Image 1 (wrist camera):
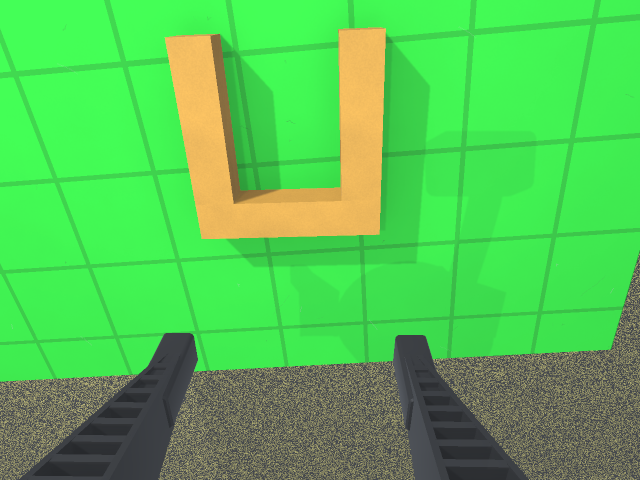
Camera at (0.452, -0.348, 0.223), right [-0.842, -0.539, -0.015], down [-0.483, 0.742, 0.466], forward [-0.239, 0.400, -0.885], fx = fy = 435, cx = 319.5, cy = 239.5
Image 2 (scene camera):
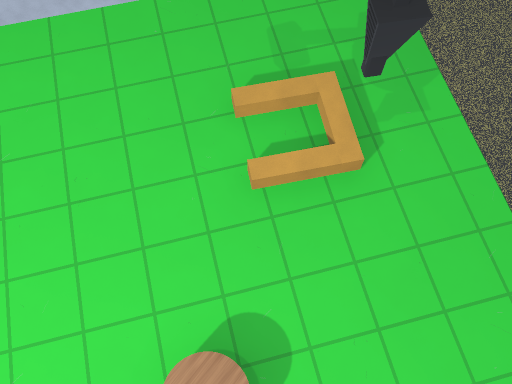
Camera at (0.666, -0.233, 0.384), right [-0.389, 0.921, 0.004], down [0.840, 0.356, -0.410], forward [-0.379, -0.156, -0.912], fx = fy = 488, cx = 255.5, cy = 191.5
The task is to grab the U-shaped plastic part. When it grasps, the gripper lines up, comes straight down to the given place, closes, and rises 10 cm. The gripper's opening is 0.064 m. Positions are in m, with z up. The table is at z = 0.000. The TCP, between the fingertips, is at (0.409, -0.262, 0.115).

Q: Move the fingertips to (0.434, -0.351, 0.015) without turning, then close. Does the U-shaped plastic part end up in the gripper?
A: Yes

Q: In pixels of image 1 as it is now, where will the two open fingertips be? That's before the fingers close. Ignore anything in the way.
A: (293, 31) and (442, 30)

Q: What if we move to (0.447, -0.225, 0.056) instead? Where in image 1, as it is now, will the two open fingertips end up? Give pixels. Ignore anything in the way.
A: (120, 275) and (260, 275)

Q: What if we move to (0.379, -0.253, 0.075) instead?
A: (274, 326) and (423, 327)
